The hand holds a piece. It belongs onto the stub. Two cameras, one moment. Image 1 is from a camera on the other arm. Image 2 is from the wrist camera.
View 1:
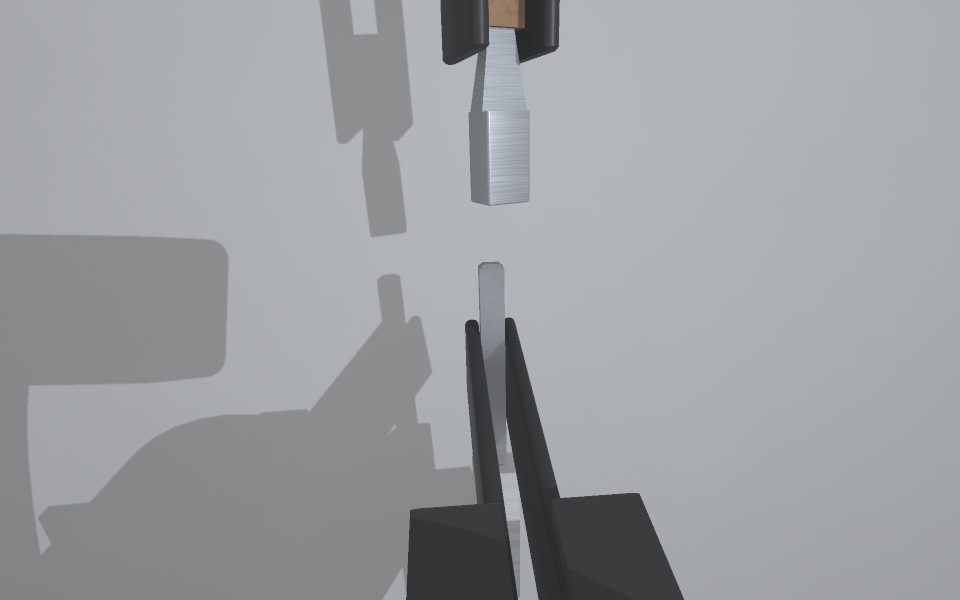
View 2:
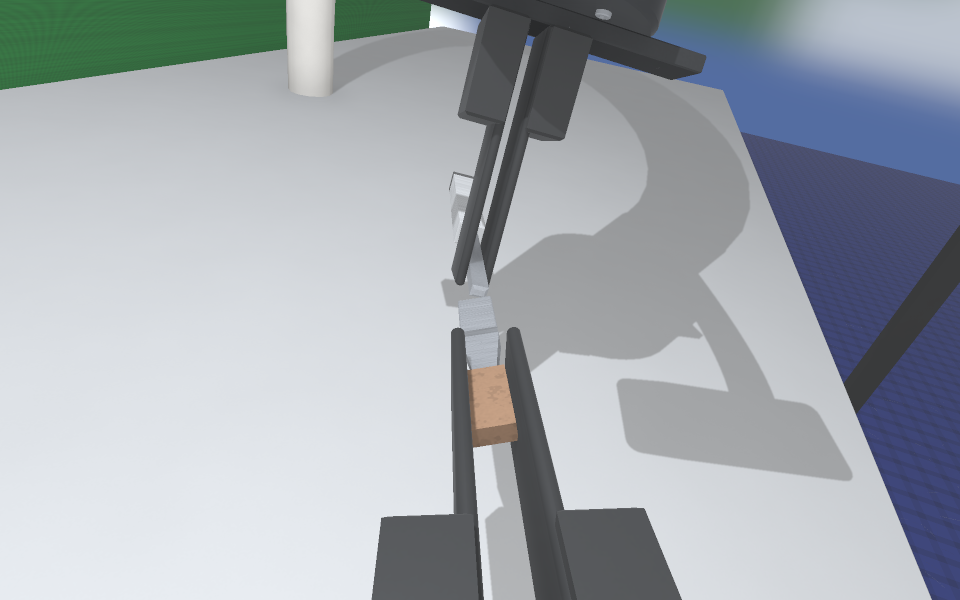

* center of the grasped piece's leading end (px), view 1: (499, 201)
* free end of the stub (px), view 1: (490, 262)
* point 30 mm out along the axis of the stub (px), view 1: (488, 123)
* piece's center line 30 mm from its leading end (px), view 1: (497, 50)
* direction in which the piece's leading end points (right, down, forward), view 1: [0.03, 0.95, 0.32]
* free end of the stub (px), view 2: (479, 293)
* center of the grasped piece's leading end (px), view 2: (476, 310)
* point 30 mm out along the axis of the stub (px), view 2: (487, 341)
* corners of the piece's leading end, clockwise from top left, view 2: (457, 300), (490, 295), (494, 319), (461, 325)
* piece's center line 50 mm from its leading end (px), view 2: (491, 418)
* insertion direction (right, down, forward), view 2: [-0.07, -0.46, 0.88]
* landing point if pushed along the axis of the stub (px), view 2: (473, 290)
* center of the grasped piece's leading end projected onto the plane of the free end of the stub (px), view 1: (500, 263)

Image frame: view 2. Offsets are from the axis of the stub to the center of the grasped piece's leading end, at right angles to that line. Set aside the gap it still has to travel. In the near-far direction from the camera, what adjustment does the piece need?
Move it farther from the camera.

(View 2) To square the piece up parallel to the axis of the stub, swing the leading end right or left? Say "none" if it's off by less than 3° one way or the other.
none

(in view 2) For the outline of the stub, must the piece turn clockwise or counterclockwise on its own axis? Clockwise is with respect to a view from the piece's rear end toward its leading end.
clockwise

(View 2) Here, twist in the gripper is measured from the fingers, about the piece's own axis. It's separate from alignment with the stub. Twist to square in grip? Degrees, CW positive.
+9°
